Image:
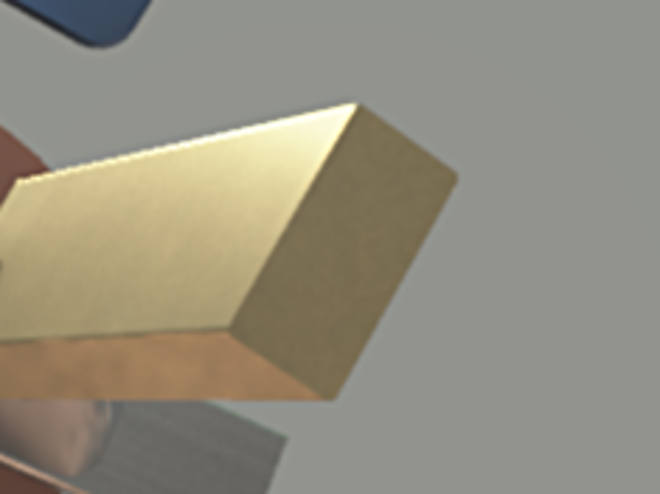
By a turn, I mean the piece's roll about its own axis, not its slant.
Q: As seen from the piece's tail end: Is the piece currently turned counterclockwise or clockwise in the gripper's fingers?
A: counterclockwise
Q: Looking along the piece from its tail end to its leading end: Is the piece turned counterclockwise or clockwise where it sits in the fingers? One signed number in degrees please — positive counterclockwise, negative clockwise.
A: 8
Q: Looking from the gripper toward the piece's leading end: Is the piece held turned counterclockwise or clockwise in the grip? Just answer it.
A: counterclockwise
